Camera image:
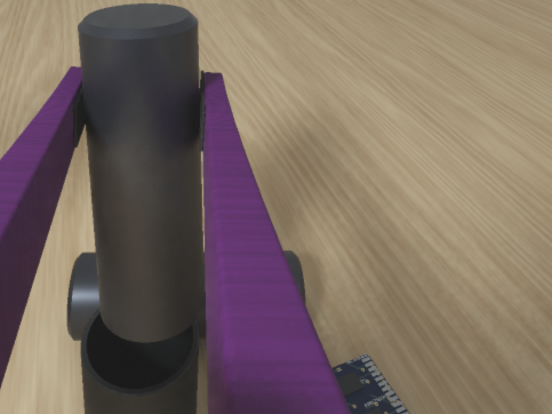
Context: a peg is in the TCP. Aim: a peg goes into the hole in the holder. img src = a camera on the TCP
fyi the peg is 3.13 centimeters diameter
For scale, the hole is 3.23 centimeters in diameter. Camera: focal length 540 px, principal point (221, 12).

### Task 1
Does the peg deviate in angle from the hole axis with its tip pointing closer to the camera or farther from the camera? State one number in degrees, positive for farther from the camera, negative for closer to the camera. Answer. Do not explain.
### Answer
-7

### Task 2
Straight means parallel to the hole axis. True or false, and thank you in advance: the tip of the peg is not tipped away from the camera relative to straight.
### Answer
True

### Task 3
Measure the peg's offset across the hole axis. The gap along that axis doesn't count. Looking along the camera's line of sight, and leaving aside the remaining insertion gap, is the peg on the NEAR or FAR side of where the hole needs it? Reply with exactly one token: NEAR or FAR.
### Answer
FAR

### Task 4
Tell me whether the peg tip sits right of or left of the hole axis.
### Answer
right

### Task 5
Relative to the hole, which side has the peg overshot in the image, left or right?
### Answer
Right

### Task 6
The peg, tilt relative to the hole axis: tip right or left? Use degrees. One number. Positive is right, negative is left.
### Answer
+2

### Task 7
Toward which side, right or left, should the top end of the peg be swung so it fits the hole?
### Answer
right

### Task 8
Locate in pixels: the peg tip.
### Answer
(153, 305)

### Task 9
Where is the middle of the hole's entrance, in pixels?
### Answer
(140, 336)

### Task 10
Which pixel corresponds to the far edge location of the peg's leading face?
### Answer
(152, 273)

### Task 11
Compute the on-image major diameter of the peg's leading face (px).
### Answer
92 px

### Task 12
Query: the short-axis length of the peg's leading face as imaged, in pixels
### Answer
67 px

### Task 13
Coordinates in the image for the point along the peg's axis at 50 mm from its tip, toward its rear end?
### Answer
(145, 155)

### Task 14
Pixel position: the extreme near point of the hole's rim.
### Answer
(140, 388)

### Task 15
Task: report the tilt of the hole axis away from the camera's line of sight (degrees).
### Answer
39°

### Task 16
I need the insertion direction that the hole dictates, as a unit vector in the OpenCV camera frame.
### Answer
[-0.04, 0.94, 0.34]

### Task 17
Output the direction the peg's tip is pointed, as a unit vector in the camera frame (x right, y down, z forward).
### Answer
[0.01, 0.97, 0.24]

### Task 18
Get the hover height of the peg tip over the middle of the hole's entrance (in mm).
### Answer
10.2 mm

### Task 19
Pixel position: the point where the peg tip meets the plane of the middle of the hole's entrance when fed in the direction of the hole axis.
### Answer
(153, 329)
